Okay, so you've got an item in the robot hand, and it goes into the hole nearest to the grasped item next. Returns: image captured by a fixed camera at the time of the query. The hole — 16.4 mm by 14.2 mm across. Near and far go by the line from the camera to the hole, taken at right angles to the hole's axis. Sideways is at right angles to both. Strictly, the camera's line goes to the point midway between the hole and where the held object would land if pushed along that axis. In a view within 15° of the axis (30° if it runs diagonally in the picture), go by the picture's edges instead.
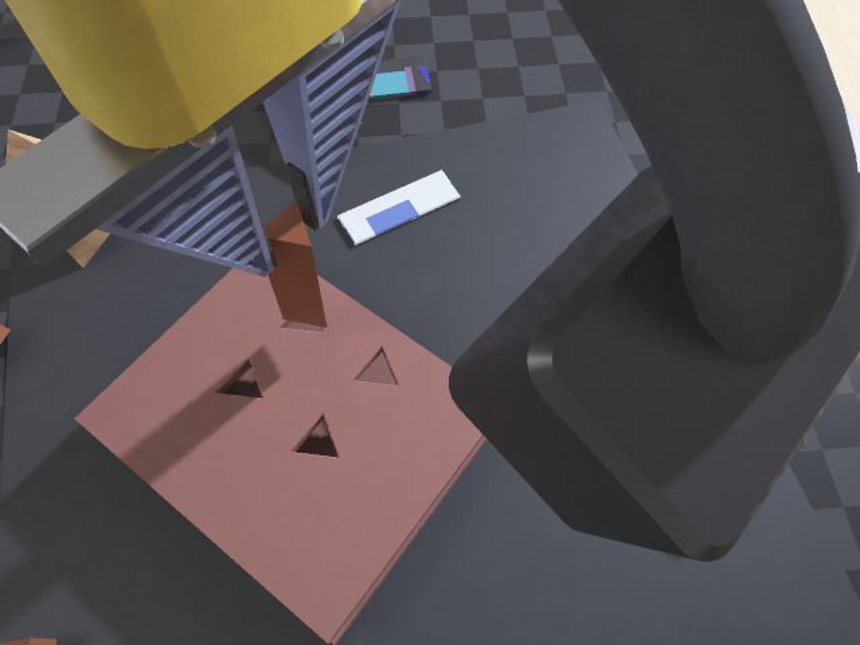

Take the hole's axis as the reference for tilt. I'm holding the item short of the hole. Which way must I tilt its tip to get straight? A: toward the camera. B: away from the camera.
A
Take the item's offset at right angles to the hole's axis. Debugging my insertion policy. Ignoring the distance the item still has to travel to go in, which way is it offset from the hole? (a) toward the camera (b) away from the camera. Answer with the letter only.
a
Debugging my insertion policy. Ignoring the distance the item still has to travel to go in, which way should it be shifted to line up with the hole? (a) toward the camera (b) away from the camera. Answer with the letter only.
b
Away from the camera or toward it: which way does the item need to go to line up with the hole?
away
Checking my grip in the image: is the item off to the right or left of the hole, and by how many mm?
Right, 2.2 mm
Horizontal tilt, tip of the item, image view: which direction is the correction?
Right
